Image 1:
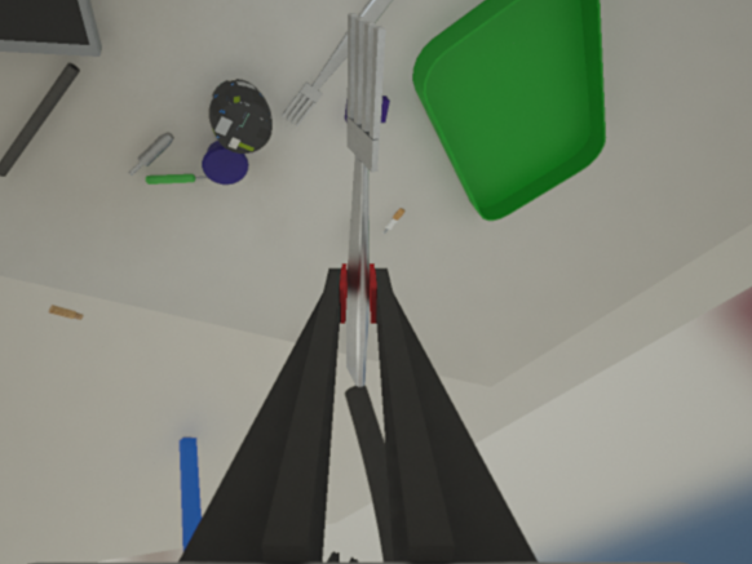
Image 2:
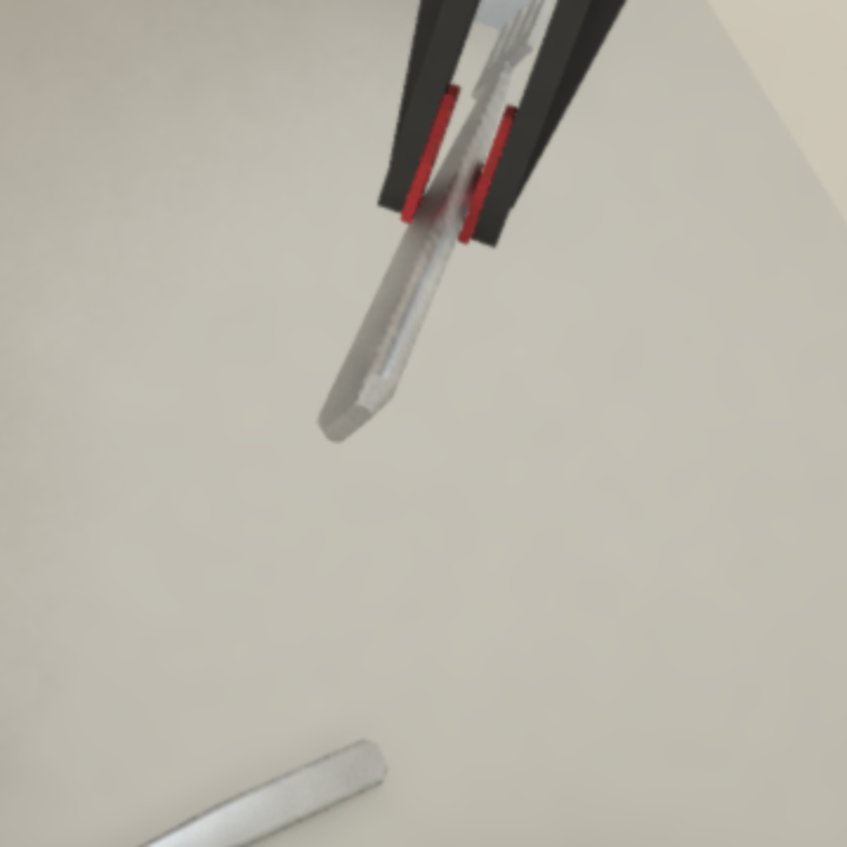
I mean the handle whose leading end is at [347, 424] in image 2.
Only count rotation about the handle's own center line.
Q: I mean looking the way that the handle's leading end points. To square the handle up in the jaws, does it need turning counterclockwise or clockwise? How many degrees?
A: 24° clockwise

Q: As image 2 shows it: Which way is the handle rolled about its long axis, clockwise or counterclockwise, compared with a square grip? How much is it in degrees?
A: 24° clockwise

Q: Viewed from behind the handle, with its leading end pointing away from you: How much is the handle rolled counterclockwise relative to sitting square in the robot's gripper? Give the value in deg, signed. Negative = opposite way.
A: +24

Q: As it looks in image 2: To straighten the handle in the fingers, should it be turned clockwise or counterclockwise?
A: counterclockwise
